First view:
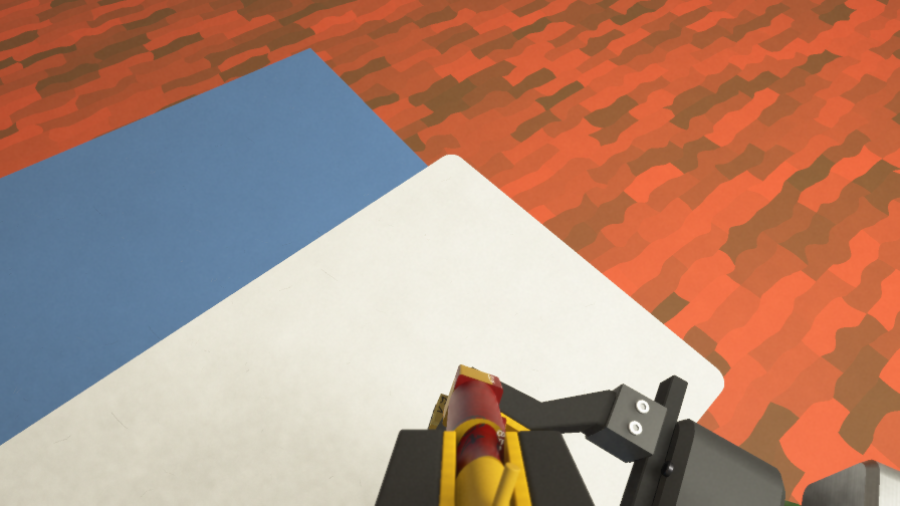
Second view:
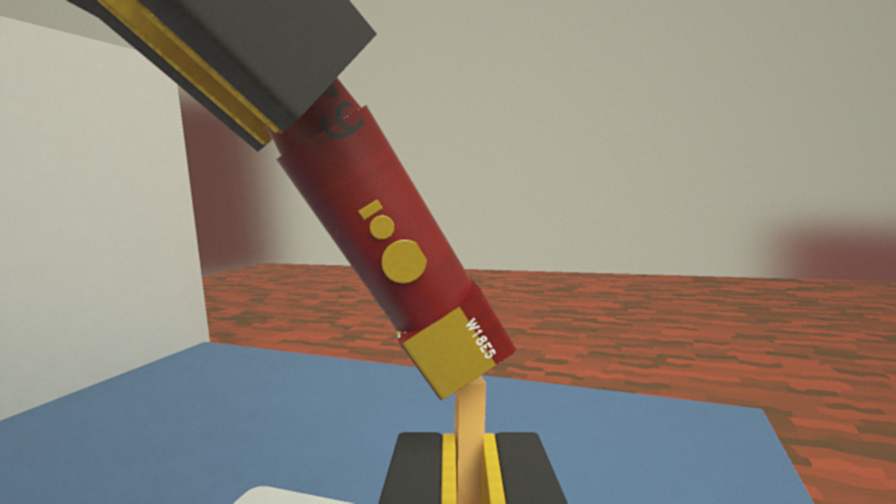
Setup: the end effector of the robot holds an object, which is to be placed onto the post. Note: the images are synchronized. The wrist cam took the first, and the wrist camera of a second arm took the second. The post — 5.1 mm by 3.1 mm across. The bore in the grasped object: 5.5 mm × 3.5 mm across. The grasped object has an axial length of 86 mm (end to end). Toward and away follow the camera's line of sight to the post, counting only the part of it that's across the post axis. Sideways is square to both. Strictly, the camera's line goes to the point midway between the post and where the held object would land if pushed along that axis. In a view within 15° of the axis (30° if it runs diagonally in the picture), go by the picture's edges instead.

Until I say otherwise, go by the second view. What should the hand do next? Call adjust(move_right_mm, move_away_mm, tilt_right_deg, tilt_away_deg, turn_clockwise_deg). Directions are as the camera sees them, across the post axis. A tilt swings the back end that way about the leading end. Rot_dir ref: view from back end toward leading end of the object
adjust(0.4, 3.7, 29, 11, 0)
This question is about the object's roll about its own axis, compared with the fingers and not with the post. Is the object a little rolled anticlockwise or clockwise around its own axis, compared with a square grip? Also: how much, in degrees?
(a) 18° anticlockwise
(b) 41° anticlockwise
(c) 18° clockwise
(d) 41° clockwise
c
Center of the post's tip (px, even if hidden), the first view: (459, 391)
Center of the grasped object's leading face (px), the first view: (471, 394)
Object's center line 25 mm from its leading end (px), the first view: (474, 422)
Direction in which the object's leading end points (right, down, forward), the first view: [0.02, 0.03, 1.00]
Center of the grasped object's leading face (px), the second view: (468, 357)
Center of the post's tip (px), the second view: (470, 380)
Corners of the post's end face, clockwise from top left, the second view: (455, 377), (480, 374), (485, 382), (459, 386)
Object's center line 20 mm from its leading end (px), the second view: (409, 267)
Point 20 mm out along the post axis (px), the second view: (472, 277)
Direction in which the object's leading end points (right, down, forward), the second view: [0.48, 0.80, 0.35]
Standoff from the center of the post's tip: 6.5 mm
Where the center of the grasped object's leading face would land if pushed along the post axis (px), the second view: (468, 391)
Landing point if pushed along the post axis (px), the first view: (468, 399)
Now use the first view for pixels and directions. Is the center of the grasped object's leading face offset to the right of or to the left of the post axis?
Right
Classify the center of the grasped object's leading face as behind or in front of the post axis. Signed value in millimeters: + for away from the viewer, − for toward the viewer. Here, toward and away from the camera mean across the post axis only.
-0.5
